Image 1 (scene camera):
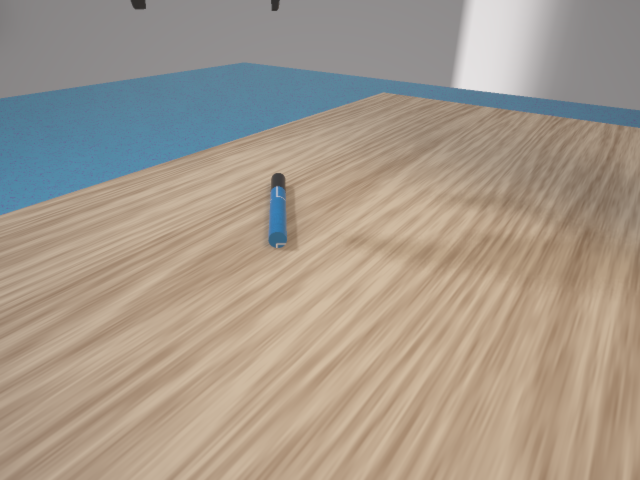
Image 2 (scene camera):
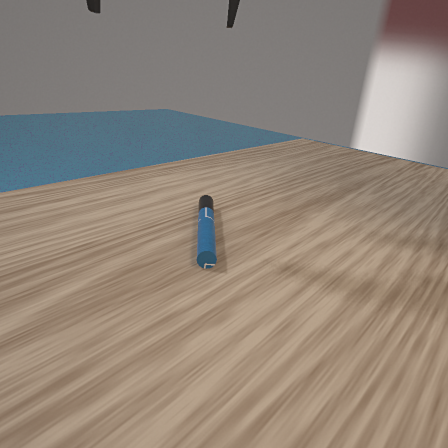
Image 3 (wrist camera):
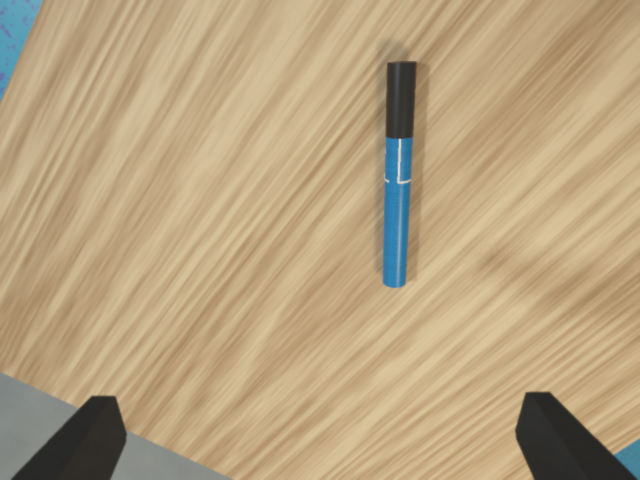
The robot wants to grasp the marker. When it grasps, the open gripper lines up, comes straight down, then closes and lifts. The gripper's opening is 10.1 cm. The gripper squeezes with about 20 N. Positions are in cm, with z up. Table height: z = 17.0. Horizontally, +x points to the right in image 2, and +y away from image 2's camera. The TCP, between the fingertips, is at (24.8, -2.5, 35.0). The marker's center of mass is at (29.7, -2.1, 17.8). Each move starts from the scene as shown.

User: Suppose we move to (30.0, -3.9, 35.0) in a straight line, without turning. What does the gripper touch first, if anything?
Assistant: Nothing

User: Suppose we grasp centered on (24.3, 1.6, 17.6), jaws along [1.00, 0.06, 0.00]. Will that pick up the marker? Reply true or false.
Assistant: false

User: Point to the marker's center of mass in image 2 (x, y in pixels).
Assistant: (206, 225)

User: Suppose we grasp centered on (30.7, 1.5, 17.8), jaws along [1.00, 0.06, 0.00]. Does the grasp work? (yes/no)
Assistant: yes

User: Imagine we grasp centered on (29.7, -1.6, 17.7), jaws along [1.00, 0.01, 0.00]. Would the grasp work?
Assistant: Yes

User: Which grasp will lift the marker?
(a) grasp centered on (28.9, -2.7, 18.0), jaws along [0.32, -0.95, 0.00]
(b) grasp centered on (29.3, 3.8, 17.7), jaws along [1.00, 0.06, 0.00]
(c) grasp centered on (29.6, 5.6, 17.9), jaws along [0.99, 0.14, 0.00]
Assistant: (b)
